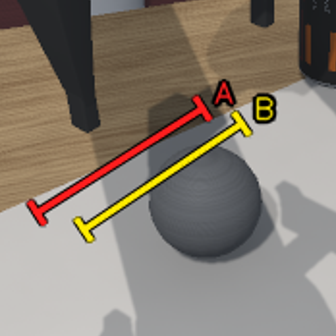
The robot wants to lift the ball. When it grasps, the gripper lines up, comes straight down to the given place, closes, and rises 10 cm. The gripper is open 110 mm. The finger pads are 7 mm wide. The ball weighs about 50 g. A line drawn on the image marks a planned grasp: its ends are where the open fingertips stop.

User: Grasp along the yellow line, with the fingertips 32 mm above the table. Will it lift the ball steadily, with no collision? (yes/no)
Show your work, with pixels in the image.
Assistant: Open fingertips: (83, 229) and (241, 123)
Way in: clear.
The fingers overlap it by 12 mm from their tips.
They meet a corner or a slope.
That's too steep for friction to hold.
Answer: no
